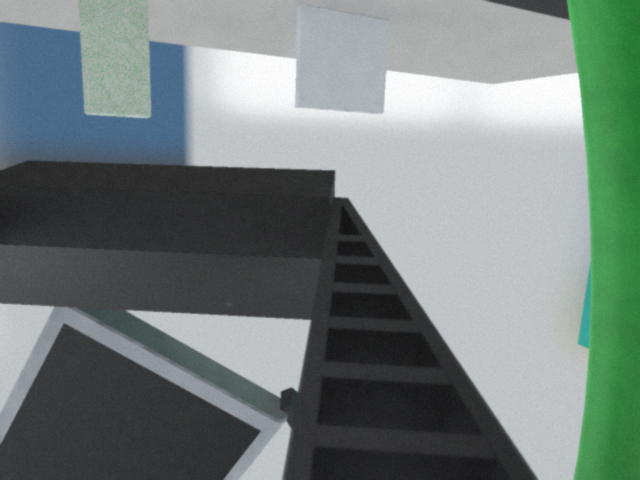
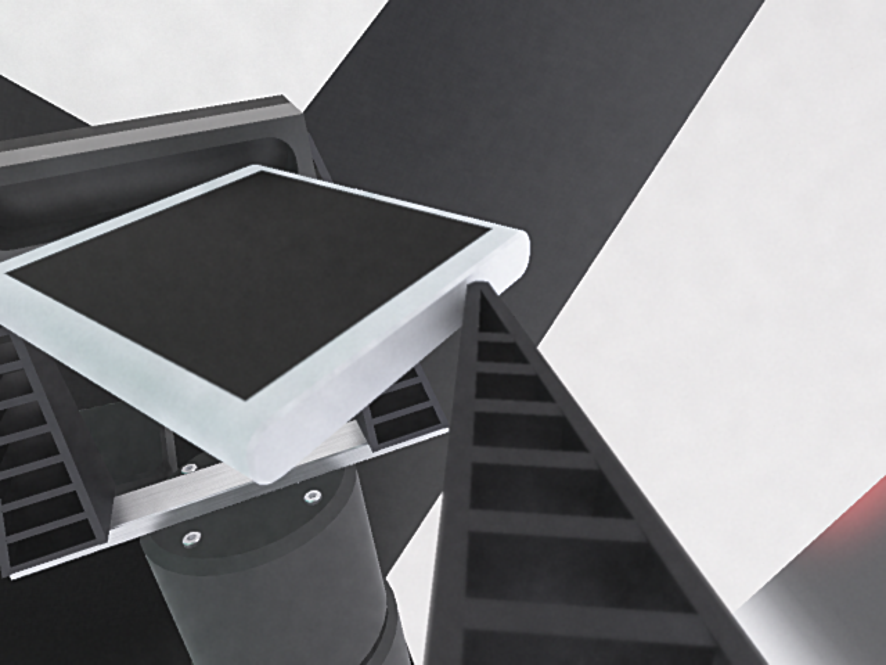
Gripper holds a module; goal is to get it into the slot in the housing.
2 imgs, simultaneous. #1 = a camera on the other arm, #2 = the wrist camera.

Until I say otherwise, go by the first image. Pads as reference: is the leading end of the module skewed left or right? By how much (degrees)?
right, 59 deg
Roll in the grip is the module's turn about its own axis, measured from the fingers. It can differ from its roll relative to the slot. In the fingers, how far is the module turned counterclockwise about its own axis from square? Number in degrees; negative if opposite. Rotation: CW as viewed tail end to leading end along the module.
6
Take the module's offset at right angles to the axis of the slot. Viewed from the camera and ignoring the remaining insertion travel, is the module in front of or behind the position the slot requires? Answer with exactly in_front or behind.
in_front
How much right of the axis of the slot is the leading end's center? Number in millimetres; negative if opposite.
-0.5
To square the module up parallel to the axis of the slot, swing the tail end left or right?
right
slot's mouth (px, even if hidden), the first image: [175, 289]
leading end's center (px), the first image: [181, 353]
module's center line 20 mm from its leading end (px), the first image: [146, 407]
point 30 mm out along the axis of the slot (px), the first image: [188, 388]
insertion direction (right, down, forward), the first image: [0.01, -0.92, -0.39]
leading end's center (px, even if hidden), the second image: [143, 229]
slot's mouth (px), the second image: [143, 191]
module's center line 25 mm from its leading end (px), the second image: [225, 260]
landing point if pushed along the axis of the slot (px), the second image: [144, 204]
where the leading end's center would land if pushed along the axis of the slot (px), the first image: [174, 295]
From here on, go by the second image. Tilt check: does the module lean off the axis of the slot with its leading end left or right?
left
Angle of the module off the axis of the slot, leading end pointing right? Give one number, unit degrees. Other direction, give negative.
-32
